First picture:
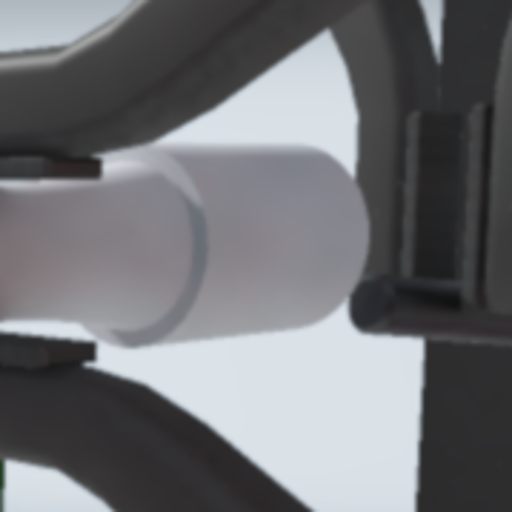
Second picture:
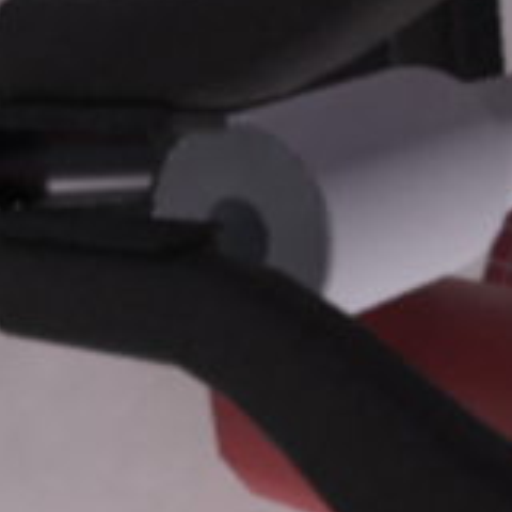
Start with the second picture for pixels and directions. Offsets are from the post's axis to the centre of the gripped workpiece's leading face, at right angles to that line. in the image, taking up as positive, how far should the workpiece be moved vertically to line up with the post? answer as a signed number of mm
+5.6 mm

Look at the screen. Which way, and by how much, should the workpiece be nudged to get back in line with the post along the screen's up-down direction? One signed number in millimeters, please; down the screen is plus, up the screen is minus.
-5.6 mm

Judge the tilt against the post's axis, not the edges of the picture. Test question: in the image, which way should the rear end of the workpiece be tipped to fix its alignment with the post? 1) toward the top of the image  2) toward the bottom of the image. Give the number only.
2

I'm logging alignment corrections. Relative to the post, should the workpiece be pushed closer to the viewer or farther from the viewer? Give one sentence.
It should be pushed farther from the viewer.

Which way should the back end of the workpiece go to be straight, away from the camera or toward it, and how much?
Toward the camera, 6 degrees.

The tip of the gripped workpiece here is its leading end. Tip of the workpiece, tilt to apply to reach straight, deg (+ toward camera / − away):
-6°

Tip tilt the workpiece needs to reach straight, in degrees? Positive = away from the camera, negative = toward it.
+6°
